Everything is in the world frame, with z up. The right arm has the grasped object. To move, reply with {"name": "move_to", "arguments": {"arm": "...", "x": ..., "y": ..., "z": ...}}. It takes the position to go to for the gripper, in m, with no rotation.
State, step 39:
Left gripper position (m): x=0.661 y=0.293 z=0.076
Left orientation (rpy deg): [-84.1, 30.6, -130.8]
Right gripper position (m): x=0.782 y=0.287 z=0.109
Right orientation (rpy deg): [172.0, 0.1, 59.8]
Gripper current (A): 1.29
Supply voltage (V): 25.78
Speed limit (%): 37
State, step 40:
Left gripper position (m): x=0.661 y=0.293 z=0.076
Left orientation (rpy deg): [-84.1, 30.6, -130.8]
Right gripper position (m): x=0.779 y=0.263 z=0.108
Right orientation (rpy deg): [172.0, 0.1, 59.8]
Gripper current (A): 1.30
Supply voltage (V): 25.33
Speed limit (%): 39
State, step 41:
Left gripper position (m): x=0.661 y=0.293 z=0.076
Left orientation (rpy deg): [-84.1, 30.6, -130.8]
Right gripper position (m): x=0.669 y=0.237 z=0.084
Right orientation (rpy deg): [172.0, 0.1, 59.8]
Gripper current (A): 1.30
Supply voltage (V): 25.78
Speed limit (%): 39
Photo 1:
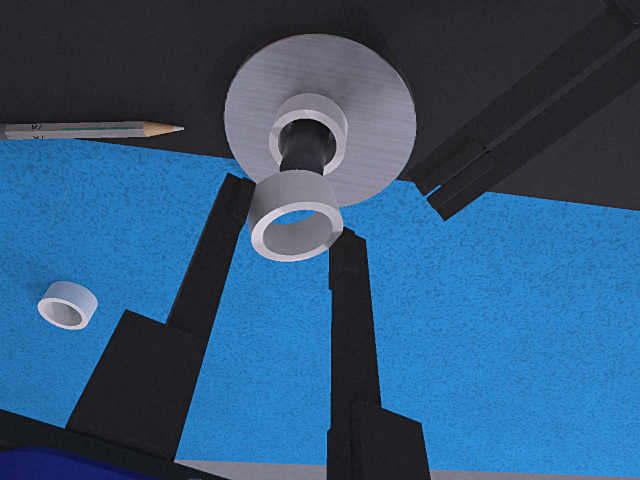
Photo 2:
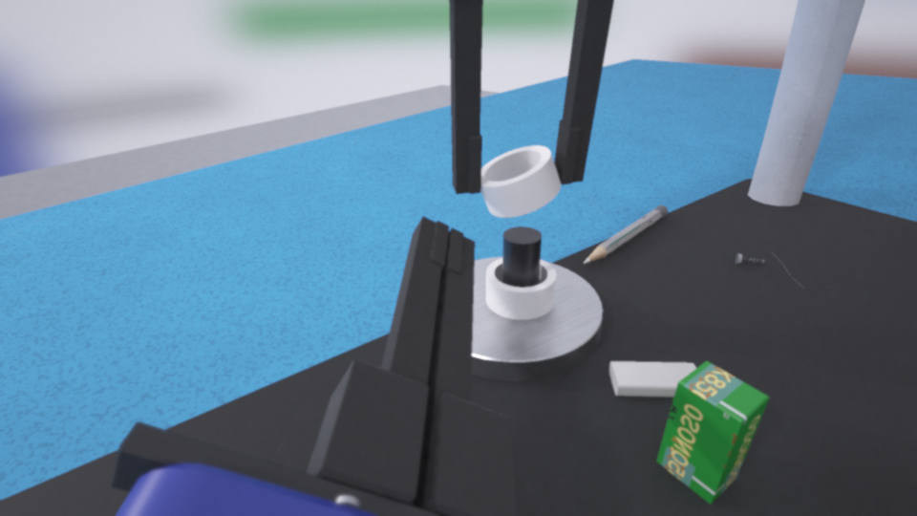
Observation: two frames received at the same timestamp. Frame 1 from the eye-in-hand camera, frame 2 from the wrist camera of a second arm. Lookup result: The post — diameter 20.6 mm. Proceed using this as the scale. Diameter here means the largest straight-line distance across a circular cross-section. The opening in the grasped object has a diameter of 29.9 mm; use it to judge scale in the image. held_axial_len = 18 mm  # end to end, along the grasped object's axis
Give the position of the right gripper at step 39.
x=0.782 y=0.287 z=0.109
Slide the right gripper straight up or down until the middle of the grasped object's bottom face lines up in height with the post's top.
{"name": "move_to", "arguments": {"arm": "right", "x": 0.669, "y": 0.237, "z": 0.063}}
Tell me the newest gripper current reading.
1.30 A
